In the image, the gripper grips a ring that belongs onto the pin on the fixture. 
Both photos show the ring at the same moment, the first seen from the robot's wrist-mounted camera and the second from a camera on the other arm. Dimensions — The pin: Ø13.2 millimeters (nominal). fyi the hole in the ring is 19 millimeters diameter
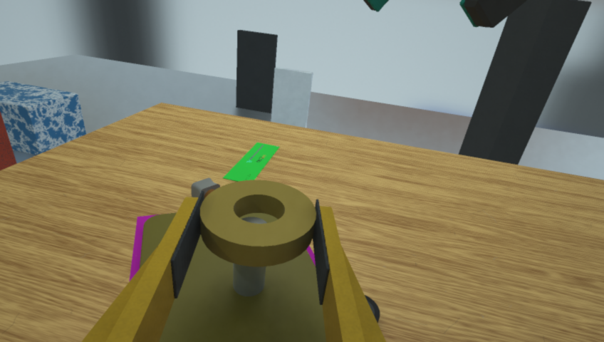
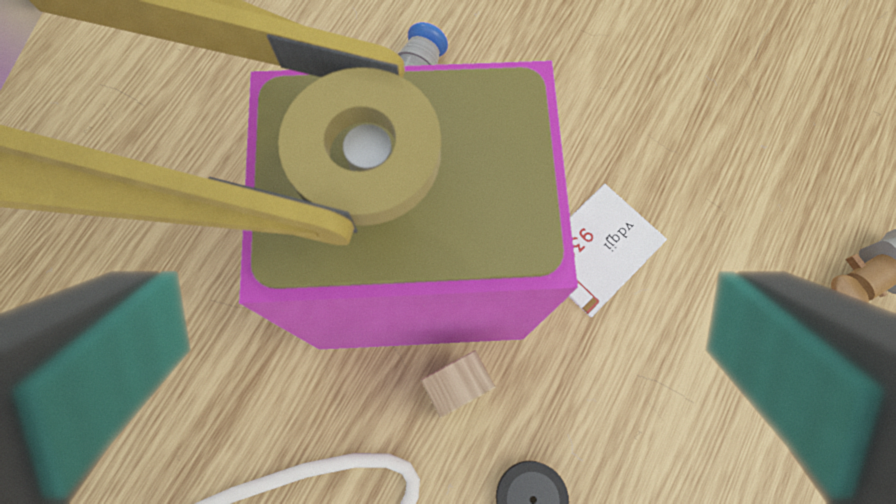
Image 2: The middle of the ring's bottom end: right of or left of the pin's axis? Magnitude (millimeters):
1 mm left
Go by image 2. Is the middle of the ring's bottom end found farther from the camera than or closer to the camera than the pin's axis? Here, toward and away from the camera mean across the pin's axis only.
closer
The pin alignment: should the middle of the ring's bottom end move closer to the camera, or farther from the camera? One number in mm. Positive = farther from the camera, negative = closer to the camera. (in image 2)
2
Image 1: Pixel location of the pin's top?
x=251, y=227
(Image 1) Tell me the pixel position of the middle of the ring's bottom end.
x=258, y=227
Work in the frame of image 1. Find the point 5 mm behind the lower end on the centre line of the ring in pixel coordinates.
x=259, y=216
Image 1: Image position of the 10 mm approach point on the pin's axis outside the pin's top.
x=252, y=205
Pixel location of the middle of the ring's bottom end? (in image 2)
x=364, y=153
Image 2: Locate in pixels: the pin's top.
x=367, y=145
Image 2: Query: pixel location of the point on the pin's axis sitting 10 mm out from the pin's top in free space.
x=362, y=128
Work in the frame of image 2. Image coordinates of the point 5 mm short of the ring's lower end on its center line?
x=361, y=145
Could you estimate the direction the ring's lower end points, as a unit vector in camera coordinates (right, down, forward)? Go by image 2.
[-0.01, 0.28, 0.96]
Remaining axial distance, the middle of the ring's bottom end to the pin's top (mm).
0 mm
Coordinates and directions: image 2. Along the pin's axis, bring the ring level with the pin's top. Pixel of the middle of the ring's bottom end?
x=364, y=153
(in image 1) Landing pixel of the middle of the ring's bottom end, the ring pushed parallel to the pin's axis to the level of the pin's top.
x=258, y=227
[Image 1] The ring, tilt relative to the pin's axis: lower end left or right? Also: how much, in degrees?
0 deg
